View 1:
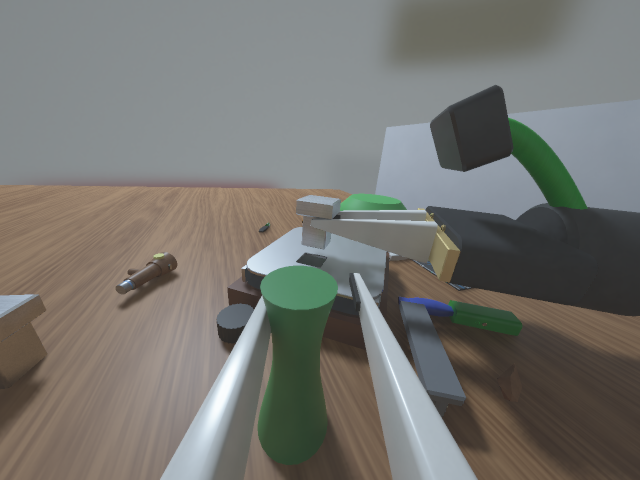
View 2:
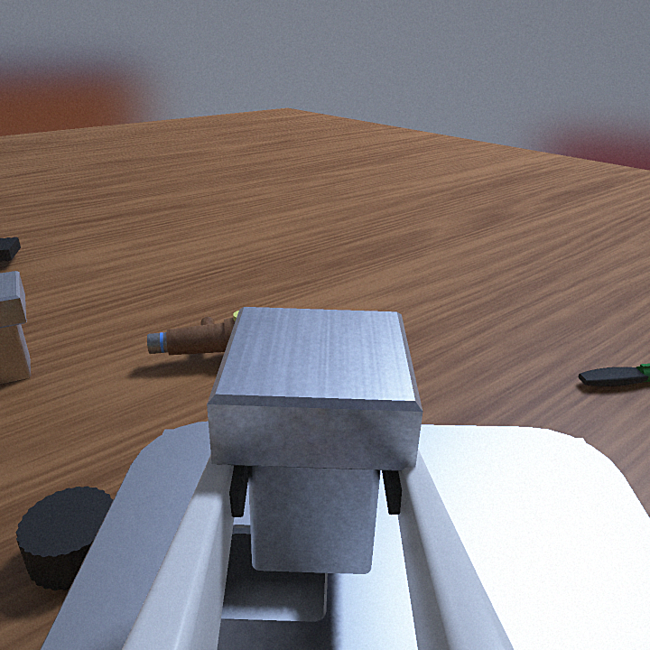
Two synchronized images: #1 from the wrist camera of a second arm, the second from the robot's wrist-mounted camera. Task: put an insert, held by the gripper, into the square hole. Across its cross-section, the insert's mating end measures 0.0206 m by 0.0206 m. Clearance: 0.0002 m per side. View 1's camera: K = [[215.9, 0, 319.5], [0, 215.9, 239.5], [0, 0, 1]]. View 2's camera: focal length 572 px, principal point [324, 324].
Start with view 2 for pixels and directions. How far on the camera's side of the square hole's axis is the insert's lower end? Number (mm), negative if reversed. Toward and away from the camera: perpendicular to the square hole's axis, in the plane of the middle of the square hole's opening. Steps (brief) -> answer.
View 2: tip at [313, 527], square hole at [271, 569]
View 1: tip at [316, 243], square hole at [312, 259]
Let g be the gap along the axis, d the offset away from view 2's camera, and s the offset to the right in view 2
s ≈ 8.3 mm
In view 2 it looks 6.3 mm out along the axis: 0.64 g + 0.77 d - 0.04 s = 6.3
In view 1 it looks 14.0 mm out along the axis: 0.89 g + 0.09 d + 0.45 s = 14.0
Solving: g = 11.6 mm, d = -1.1 mm
Answer: 1.1
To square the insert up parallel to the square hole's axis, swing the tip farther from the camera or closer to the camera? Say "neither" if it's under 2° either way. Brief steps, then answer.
If it were straight, the insert would be seen about 43° from end-on
It's seen about 43° from end-on
Its back end leans 43 - 43 = 0°
Answer: neither
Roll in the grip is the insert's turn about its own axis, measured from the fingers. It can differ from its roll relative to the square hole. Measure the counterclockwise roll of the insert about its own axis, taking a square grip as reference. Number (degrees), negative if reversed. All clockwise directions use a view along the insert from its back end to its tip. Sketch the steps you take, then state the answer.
Across its tip, its midline runs from [260, 525] to [366, 529]
Square in the fingers, that would run from [260, 527] to [366, 527]
So it's rolled about 2° clockwise
Answer: -2
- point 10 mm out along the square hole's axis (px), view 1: [312, 248]
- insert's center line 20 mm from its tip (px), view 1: [318, 221]
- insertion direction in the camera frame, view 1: [-0.08, 0.93, 0.37]
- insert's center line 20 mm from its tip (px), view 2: [315, 442]
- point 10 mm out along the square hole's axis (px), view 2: [269, 532]
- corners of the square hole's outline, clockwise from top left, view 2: [228, 526], [326, 528], [323, 620], [206, 616]
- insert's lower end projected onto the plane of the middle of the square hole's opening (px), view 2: [314, 570]
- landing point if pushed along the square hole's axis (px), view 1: [315, 255]
